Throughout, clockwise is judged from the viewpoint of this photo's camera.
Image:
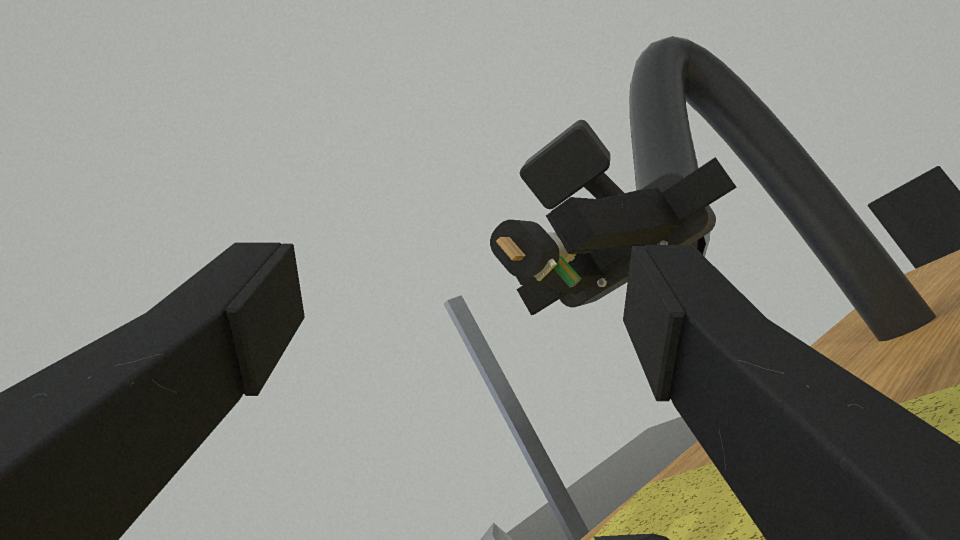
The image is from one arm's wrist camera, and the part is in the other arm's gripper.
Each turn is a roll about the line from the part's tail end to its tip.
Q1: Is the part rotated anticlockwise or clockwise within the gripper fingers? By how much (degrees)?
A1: 11° anticlockwise
